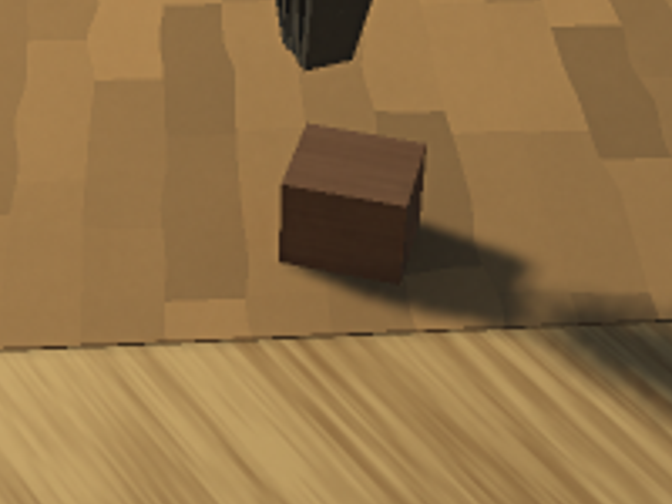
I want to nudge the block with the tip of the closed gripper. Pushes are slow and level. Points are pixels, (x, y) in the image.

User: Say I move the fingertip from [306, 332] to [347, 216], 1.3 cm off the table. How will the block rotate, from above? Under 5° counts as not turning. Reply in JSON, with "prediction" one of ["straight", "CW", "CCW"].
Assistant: {"prediction": "straight"}
